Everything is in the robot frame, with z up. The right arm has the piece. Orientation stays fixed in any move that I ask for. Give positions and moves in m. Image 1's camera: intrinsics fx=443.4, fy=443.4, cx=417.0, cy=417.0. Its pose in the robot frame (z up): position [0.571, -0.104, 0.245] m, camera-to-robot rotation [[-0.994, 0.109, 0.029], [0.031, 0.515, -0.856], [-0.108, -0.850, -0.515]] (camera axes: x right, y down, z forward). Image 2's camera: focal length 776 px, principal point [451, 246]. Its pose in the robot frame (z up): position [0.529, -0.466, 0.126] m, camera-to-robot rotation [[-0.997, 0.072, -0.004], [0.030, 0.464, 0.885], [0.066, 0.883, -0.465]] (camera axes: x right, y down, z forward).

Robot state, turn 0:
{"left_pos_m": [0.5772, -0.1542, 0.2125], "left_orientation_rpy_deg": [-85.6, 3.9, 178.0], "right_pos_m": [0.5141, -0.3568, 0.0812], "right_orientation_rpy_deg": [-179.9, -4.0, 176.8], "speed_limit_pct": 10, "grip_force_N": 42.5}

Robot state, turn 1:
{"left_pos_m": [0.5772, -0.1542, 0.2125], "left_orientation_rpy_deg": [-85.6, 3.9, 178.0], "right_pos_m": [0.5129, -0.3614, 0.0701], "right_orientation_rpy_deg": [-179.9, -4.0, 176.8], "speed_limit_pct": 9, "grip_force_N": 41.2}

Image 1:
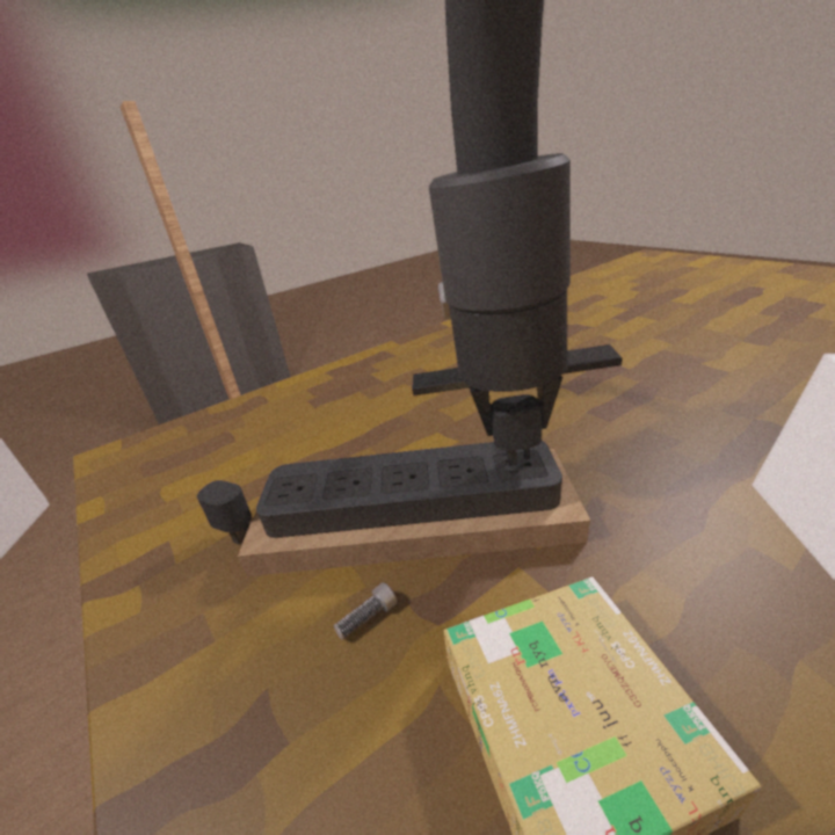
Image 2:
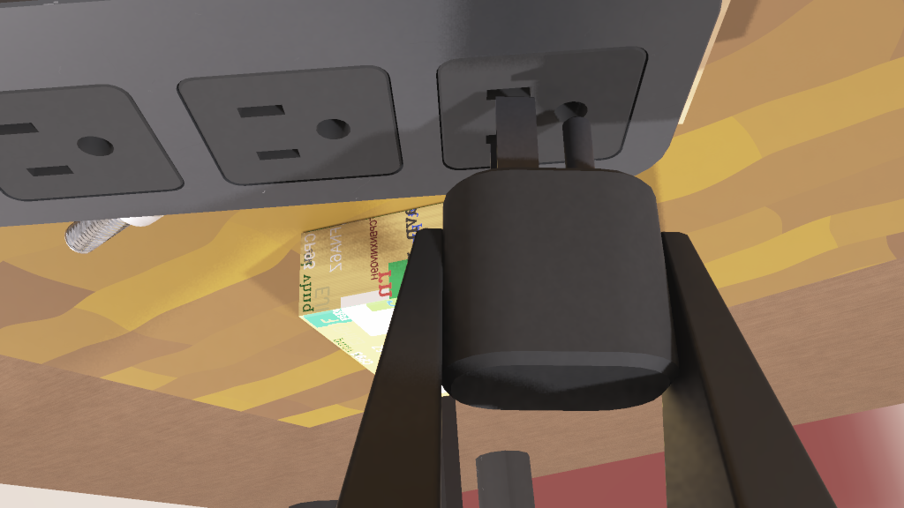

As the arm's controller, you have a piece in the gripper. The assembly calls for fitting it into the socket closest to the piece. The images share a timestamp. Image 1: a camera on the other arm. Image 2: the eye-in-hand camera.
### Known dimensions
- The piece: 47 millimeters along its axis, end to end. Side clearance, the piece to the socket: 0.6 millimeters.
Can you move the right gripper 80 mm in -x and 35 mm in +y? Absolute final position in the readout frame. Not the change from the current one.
[0.4329, -0.3264, 0.0701]
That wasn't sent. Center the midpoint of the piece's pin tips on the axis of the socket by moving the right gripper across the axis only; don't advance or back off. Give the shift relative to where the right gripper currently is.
[0.0002, 0.0026, 0.0000]
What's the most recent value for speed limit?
9%
